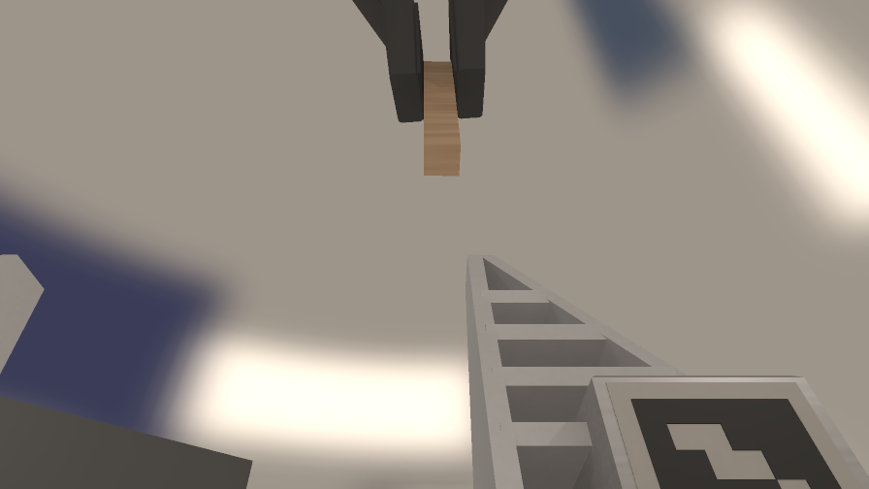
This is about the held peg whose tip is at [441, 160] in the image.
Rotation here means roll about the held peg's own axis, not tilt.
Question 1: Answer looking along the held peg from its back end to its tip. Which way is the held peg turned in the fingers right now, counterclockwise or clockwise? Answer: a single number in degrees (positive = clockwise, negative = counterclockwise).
-4
